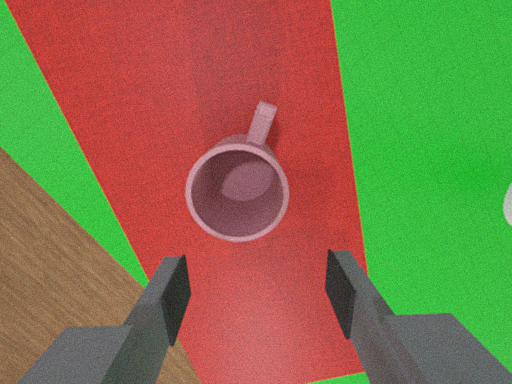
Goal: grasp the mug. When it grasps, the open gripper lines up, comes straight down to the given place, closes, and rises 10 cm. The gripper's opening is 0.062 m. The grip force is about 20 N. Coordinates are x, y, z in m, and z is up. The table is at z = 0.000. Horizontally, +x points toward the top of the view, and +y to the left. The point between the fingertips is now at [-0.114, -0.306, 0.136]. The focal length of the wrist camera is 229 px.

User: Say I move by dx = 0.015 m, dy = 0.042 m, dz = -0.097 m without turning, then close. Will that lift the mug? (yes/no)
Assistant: yes
